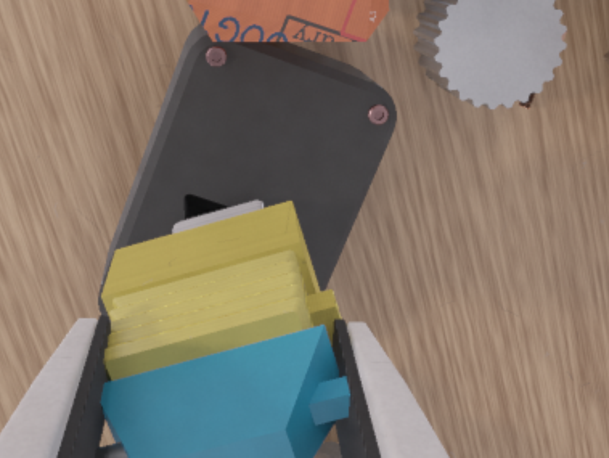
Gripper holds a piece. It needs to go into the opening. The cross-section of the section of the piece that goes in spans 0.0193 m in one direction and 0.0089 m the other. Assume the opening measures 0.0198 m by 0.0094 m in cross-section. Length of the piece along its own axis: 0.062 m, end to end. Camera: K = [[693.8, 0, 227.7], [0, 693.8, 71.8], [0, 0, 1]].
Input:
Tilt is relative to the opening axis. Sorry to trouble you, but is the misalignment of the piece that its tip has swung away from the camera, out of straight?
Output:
No

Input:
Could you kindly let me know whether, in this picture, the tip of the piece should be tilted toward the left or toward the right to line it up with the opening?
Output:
The tip should be tilted toward the left.

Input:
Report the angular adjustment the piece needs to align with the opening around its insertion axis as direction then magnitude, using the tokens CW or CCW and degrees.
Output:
CW 38.1

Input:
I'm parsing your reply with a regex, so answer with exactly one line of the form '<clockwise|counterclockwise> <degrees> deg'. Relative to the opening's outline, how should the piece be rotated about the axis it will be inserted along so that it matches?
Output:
clockwise 38.1 deg
